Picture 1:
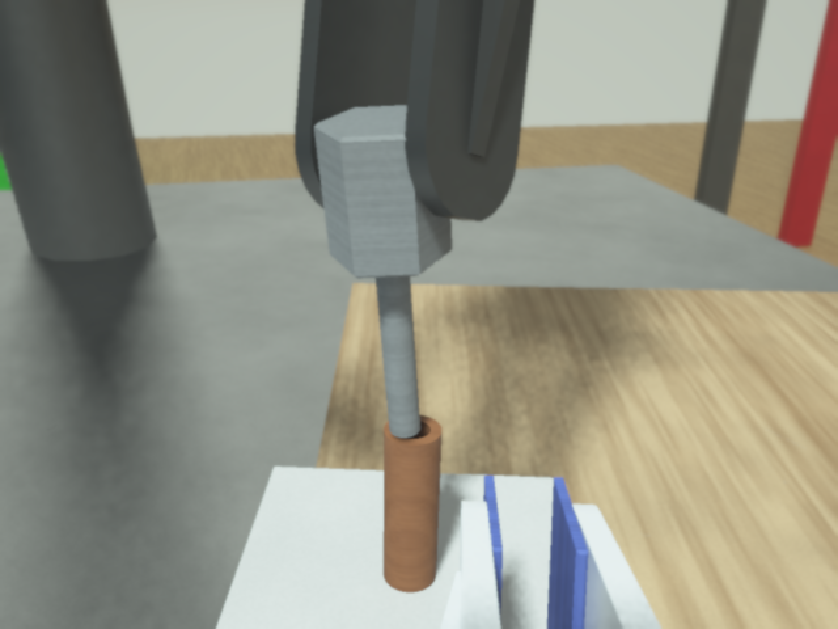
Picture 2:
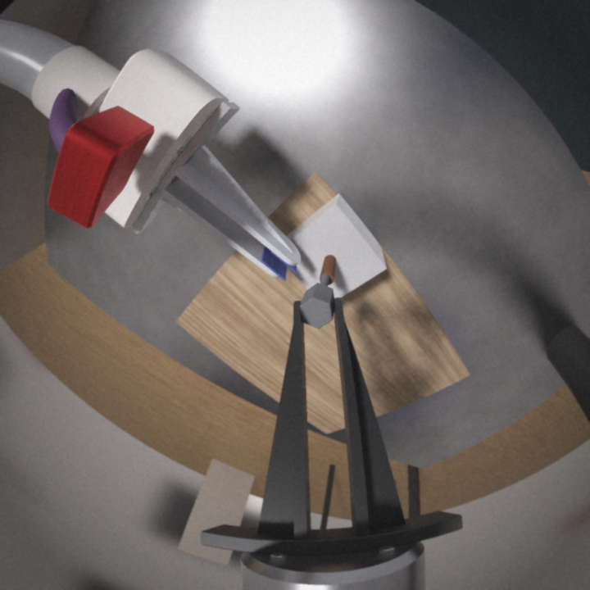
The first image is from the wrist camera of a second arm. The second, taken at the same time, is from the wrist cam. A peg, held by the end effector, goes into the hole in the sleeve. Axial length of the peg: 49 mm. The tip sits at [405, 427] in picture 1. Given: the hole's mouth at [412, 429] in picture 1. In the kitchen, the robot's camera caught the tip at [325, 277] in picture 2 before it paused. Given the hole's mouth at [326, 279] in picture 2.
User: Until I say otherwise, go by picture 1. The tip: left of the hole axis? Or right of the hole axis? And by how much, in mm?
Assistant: left, 1.3 mm
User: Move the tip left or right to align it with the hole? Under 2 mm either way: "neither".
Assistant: neither
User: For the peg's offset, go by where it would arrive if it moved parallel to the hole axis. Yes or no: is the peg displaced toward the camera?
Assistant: Yes
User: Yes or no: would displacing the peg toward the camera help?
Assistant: No
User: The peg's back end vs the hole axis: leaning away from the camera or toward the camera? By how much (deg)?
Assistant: toward, 5°
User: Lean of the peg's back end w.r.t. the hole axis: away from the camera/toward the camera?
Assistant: toward
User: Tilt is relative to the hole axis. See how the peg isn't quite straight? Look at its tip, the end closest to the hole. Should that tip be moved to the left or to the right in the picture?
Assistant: Left
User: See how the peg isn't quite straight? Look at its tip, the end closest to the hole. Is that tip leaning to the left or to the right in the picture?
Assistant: Right
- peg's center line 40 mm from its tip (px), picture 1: [385, 184]
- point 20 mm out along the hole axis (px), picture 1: [415, 314]
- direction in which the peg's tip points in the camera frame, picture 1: [0.06, 0.87, 0.48]
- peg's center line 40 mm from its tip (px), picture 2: [318, 305]
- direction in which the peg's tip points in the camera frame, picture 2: [0.18, -0.45, 0.88]
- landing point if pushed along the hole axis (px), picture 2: [326, 276]
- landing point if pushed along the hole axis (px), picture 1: [404, 435]
